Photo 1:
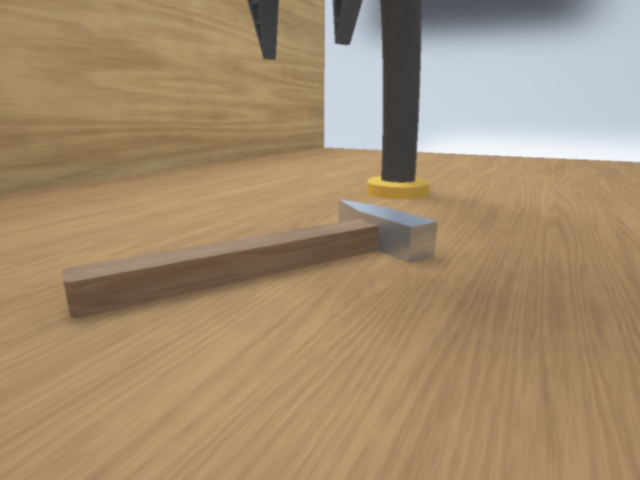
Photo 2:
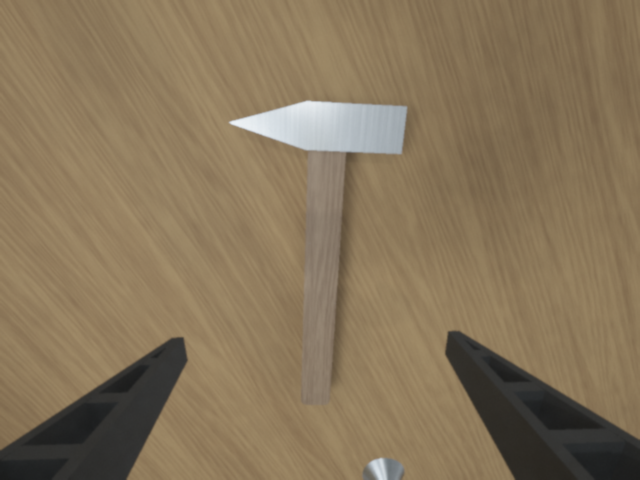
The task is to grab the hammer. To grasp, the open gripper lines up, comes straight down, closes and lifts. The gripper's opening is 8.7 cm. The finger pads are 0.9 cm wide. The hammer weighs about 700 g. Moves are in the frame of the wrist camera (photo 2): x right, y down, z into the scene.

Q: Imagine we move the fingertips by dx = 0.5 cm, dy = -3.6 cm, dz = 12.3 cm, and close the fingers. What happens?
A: The fingers miss it, and close on air.

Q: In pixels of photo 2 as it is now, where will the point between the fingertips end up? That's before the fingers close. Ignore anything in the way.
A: (324, 239)

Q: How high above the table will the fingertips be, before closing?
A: 2.4 cm

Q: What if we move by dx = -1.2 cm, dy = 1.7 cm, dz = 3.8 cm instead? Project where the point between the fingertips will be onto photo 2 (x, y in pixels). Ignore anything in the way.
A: (291, 351)

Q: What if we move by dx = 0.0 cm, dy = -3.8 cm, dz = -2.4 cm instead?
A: (316, 229)

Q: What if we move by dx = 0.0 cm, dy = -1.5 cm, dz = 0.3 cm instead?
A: (317, 298)

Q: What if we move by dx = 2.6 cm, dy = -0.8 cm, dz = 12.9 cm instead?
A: (351, 275)

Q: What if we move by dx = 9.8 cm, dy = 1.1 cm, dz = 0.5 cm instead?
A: (597, 371)

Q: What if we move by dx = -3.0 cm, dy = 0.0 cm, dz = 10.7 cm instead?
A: (275, 290)

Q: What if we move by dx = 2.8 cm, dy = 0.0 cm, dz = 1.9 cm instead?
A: (386, 328)
